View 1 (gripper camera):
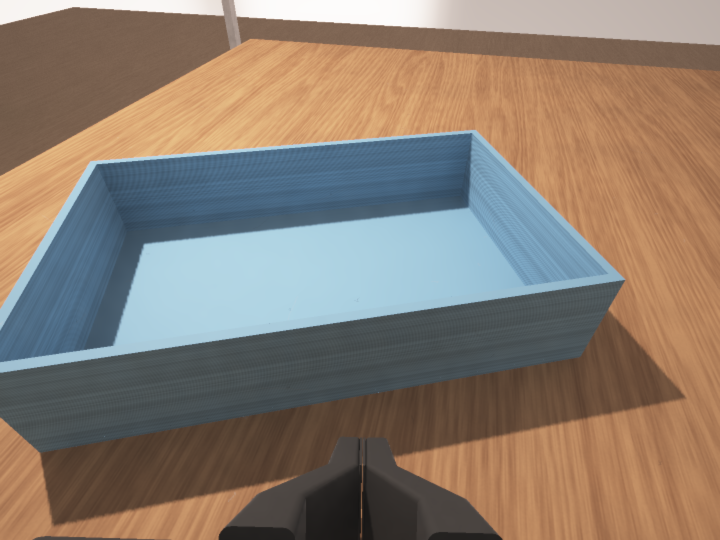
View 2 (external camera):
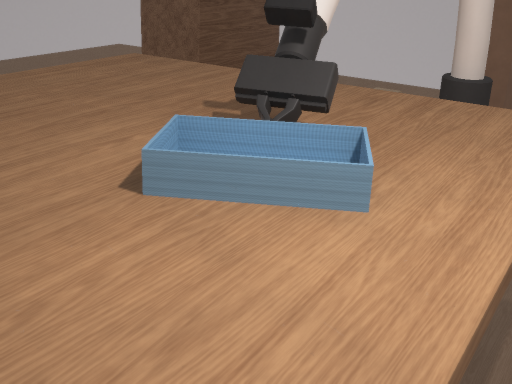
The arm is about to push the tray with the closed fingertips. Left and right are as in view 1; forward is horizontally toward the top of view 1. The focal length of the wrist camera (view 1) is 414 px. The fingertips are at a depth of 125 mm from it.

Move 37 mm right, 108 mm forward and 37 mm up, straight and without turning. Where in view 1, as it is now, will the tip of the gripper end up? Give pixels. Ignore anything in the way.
(446, 184)

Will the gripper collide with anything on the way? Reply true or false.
true

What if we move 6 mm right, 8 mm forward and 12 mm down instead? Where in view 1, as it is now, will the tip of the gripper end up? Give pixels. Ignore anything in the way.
(380, 464)

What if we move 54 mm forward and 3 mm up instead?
(361, 330)

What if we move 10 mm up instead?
(362, 460)

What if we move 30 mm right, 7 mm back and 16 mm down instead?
(457, 520)
